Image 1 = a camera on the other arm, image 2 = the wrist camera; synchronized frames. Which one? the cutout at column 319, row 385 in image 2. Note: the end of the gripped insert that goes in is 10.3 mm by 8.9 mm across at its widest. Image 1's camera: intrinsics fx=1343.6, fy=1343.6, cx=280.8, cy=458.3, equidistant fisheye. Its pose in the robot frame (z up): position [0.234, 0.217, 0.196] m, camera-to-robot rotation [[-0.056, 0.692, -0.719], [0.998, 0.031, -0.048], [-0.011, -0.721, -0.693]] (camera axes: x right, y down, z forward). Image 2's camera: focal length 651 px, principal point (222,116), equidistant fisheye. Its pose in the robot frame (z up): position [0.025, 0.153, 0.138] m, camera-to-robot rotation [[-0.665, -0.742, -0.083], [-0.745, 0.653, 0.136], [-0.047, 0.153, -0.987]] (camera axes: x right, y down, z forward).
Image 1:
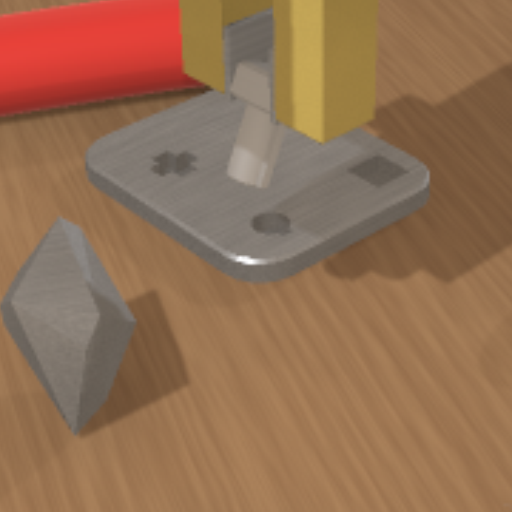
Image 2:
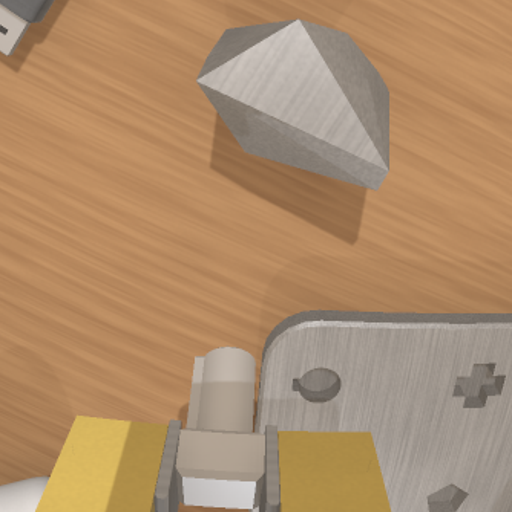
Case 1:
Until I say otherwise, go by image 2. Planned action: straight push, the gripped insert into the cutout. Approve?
Not yet. Tilt the gripped insert's tail end 3.7 degrees right and 23.3 degrees towards the camera, pivoting on its leading end. Move the gripped insert 17.3 mm right and 28.6 mm away from the camera. Then push it straight in.
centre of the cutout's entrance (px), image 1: (270,223)
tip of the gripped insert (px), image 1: (245,179)
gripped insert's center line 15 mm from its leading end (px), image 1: (264,116)
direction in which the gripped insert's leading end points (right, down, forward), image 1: [-0.29, 0.85, 0.45]
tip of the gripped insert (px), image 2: (229,359)
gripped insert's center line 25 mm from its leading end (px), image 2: (219,490)
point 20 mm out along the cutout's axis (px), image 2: (327,435)
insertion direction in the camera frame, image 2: [0.05, -0.15, 0.99]
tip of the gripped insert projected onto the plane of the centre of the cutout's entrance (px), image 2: (235,282)
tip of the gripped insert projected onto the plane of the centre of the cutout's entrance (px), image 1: (249,302)

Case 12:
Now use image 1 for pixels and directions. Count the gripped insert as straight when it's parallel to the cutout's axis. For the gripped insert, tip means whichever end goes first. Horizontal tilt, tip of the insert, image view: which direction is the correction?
Right

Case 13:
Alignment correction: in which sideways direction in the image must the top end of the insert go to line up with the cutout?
Left

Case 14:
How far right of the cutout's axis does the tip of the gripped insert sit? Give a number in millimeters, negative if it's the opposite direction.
-5.8
